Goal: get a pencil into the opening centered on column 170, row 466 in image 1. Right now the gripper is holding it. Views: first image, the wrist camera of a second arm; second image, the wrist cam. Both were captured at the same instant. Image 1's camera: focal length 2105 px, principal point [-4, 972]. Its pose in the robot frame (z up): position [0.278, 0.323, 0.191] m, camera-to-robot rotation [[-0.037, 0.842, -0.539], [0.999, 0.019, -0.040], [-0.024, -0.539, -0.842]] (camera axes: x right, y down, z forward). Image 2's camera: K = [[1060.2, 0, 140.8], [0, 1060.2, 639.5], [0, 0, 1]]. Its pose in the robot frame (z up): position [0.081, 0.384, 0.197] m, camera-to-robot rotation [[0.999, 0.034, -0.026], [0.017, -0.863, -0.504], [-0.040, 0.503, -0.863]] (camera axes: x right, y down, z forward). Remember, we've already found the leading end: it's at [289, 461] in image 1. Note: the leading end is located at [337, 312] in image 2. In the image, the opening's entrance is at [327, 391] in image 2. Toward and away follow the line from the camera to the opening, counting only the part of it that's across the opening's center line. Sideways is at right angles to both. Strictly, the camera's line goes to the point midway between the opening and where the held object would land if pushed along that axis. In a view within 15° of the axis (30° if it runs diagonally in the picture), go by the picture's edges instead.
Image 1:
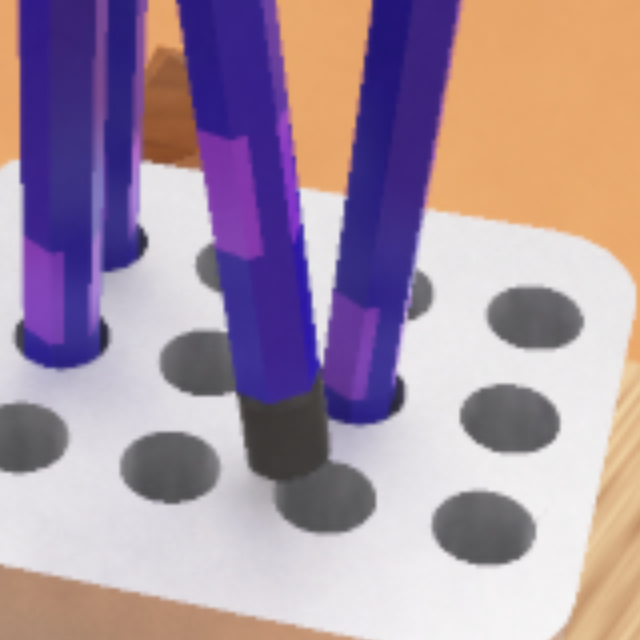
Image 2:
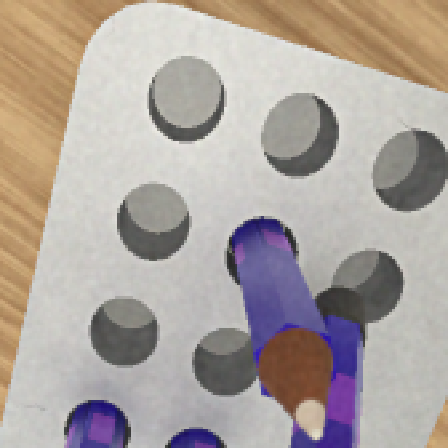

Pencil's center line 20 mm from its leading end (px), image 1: [267, 302]
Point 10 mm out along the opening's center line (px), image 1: [174, 397]
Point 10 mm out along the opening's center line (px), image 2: [334, 411]
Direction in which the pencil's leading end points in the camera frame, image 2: [0.18, -0.65, 0.74]
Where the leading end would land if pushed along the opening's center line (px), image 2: [336, 310]
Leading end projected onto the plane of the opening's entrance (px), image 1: [288, 468]

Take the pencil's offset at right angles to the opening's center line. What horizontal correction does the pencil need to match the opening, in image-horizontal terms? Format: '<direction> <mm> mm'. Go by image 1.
left 13.0 mm

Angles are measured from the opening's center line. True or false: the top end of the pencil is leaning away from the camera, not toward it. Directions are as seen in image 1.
True

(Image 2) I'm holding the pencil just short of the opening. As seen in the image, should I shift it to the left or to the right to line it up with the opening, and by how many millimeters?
To the left, 6.3 mm

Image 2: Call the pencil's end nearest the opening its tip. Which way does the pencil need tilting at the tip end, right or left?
Left

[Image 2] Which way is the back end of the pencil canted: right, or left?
It's canted left.
